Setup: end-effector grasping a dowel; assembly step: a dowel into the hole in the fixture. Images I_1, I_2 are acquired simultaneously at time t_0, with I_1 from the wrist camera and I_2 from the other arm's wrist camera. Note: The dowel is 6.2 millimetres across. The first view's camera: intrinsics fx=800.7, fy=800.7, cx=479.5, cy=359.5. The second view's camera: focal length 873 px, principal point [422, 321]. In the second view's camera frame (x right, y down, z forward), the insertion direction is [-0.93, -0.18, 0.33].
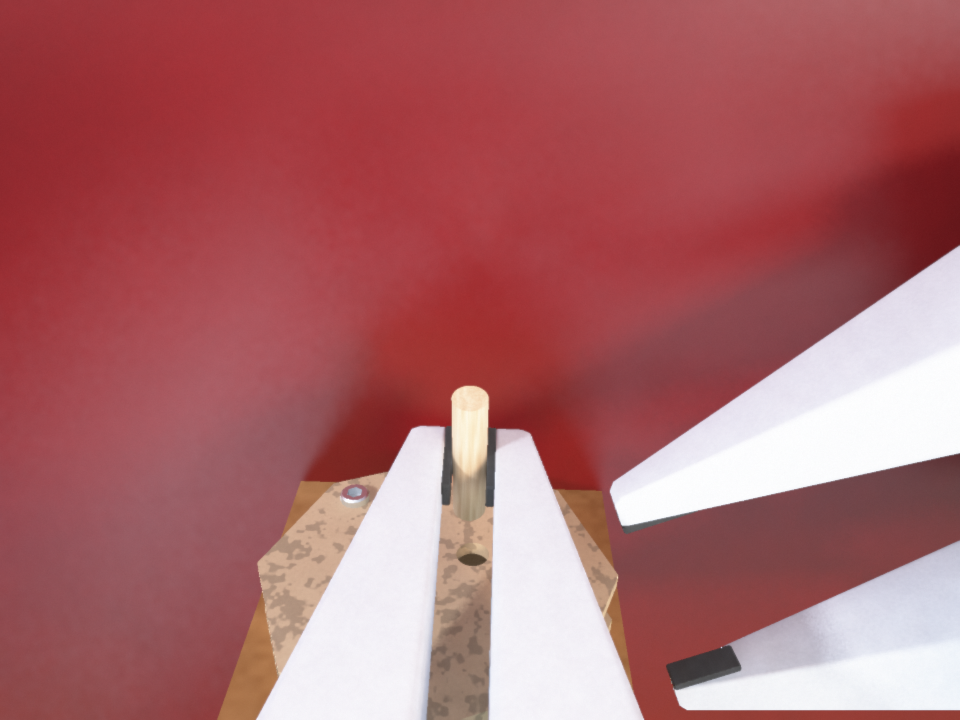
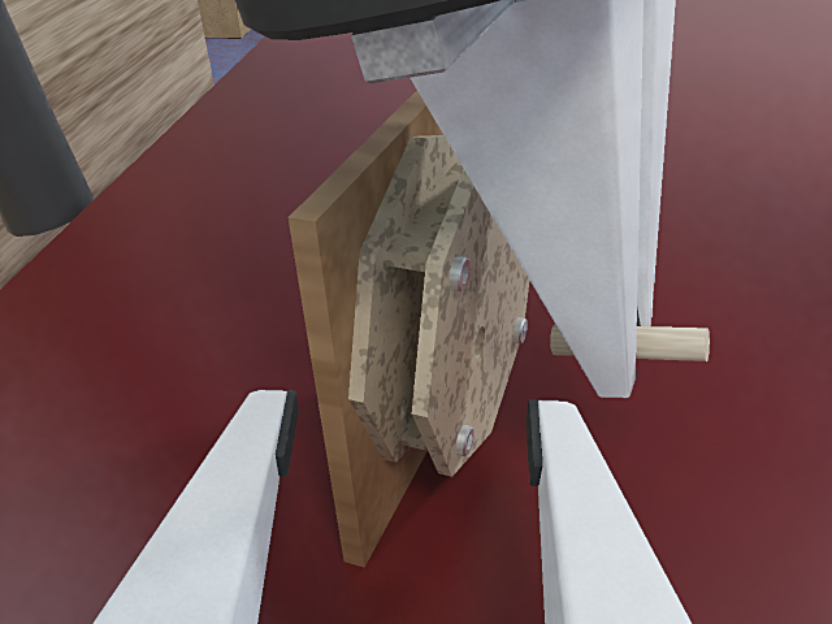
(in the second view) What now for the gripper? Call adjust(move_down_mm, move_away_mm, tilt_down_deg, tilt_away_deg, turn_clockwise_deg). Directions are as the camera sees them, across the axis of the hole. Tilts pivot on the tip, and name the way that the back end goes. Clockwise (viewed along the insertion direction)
adjust(3.4, 1.8, 8, 7, 0)
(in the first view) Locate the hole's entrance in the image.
[472, 554]
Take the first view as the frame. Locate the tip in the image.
[469, 507]
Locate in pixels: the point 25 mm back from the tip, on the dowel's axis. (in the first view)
[469, 416]
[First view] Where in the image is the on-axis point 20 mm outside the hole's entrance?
[474, 478]
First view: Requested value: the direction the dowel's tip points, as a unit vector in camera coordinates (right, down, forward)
[-0.01, 0.75, 0.66]
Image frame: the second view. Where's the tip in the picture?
[555, 339]
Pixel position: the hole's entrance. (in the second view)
[479, 342]
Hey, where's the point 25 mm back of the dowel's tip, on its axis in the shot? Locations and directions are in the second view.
[683, 344]
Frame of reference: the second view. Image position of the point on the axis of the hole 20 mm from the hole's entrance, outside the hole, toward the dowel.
[574, 360]
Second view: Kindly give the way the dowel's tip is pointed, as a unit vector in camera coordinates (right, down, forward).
[-0.90, -0.02, 0.43]
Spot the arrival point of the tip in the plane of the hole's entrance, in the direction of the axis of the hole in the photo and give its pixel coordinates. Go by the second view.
[480, 325]
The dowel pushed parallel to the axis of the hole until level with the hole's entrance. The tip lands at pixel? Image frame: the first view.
[468, 567]
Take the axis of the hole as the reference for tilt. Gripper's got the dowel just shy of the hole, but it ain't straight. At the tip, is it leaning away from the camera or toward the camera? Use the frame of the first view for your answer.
Away
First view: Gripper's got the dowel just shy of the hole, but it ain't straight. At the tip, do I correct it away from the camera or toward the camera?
Toward
